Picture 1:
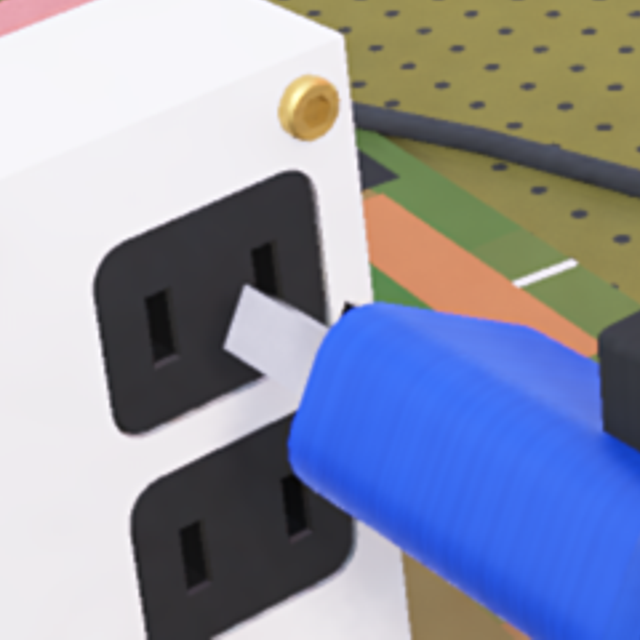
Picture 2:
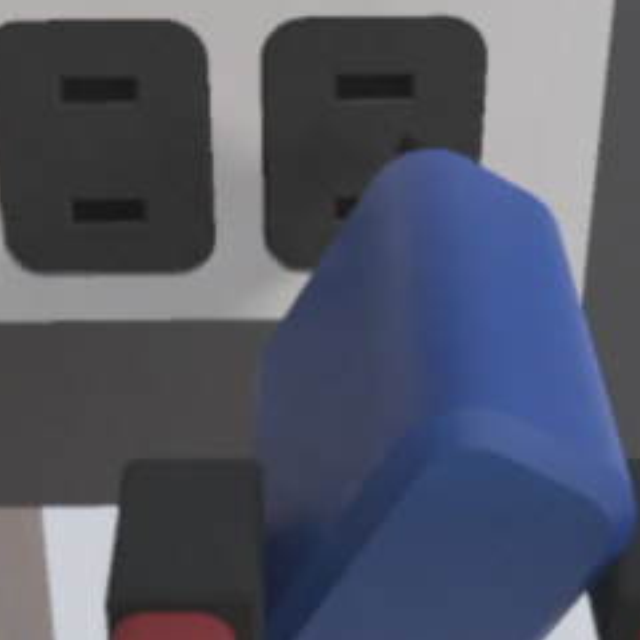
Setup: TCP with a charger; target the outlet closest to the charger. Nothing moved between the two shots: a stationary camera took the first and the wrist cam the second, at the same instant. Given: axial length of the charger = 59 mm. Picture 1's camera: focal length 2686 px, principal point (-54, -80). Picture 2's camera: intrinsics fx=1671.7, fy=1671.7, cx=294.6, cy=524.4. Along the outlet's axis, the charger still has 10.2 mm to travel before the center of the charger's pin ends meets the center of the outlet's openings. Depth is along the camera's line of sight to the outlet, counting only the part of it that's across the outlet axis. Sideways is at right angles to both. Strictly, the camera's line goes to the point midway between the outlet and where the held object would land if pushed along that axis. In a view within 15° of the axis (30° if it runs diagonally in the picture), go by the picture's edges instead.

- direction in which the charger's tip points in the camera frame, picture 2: [0.00, -0.60, 0.80]
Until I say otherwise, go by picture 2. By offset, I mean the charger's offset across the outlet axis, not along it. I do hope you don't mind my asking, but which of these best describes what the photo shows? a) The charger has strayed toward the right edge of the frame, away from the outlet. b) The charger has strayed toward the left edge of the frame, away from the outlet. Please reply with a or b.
a
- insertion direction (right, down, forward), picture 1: [-0.50, -0.24, 0.83]
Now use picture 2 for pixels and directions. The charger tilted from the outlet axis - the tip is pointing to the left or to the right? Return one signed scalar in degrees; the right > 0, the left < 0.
0.6
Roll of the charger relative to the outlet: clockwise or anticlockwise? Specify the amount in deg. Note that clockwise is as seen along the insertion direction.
clockwise, 30.2 deg
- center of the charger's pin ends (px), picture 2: (393, 209)
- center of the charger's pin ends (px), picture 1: (289, 323)
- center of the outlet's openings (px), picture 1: (215, 303)
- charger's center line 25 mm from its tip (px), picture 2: (407, 346)
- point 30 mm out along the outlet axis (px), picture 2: (388, 300)
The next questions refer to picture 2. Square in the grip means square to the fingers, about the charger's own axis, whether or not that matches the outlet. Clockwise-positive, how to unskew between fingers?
-29.8°
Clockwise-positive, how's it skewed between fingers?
+29.8°
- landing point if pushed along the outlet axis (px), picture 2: (387, 163)
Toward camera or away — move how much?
1.5 mm toward the camera.
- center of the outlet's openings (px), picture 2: (372, 151)
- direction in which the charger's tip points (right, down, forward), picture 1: [-0.51, -0.25, 0.83]
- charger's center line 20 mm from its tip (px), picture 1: (427, 407)
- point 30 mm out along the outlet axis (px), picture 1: (415, 425)
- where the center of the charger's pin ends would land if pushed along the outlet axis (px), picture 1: (225, 284)
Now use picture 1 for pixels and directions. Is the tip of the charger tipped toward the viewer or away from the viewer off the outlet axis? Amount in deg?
toward, 0.4 deg
